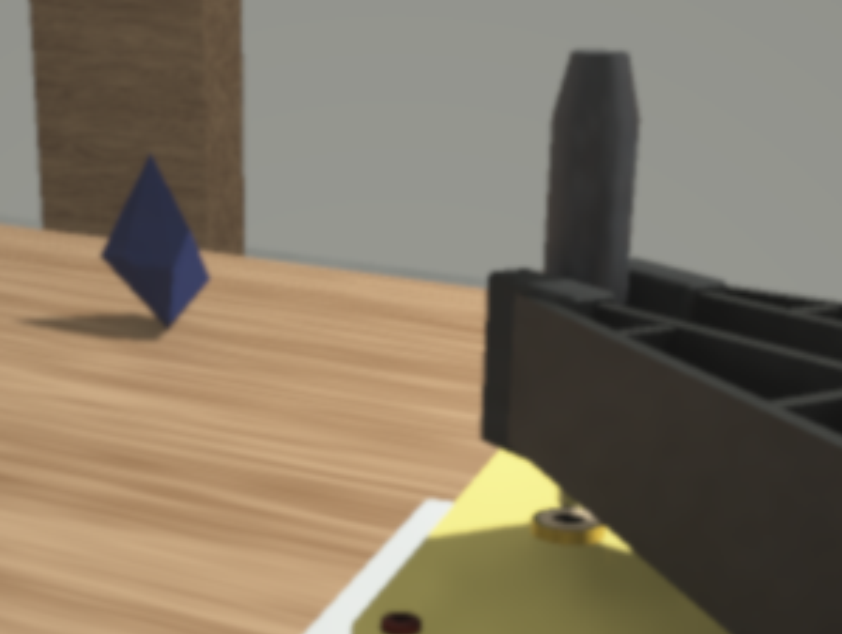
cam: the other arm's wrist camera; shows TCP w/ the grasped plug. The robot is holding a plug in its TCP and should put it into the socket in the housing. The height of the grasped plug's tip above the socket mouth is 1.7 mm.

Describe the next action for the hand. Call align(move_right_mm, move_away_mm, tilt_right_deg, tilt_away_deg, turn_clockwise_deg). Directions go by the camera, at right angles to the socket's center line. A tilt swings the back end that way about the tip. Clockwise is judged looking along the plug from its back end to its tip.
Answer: align(0.0, 0.1, 0, 0, 0)
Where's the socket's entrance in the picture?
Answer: [568, 518]
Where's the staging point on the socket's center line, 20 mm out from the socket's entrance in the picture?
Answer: [579, 359]
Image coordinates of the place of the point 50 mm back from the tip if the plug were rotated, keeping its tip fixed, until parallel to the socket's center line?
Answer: [598, 80]
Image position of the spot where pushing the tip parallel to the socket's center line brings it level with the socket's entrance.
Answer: [568, 519]
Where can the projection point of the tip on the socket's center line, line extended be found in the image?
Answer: [569, 505]
